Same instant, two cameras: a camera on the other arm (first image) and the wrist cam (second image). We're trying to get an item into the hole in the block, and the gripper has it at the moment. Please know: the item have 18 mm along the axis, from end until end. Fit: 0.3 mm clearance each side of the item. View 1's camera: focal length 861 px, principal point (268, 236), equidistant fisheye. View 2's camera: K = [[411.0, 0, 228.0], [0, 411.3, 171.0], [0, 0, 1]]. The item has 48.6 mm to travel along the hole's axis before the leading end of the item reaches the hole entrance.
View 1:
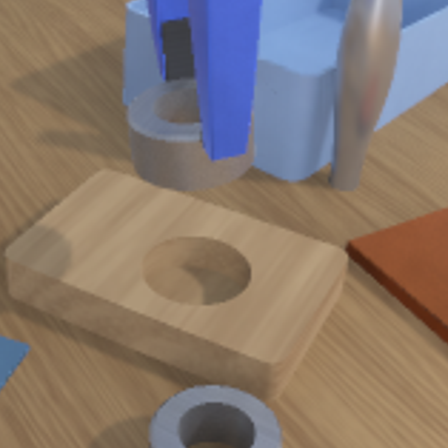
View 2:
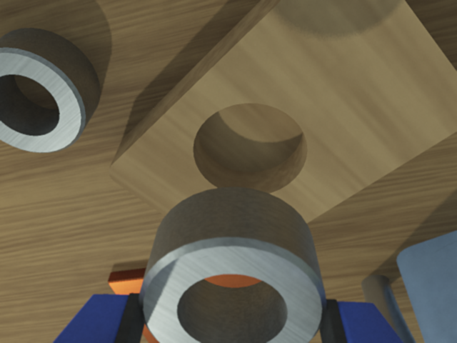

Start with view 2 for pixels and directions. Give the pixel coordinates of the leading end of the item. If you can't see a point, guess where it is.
(233, 253)
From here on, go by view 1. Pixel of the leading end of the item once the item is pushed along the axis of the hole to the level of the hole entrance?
(184, 278)
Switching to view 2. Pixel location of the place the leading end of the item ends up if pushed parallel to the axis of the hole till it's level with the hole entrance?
(238, 140)
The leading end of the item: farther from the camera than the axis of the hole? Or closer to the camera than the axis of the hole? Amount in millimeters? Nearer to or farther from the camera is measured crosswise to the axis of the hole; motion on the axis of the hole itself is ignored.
closer, 5.4 mm
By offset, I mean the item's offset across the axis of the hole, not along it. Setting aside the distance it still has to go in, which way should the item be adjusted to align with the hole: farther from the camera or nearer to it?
Farther
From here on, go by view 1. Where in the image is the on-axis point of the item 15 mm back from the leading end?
(190, 113)
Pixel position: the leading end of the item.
(193, 155)
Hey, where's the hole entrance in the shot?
(196, 269)
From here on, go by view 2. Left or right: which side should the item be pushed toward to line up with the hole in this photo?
right
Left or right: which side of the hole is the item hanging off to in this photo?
left
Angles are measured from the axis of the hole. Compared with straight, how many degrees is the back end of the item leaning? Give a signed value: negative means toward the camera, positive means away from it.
-8°
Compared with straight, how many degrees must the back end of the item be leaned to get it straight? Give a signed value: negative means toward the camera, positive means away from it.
+8°
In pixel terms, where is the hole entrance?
(249, 153)
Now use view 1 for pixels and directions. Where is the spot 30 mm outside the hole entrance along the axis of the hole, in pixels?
(202, 197)
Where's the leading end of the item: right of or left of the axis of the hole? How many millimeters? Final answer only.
left, 3.8 mm
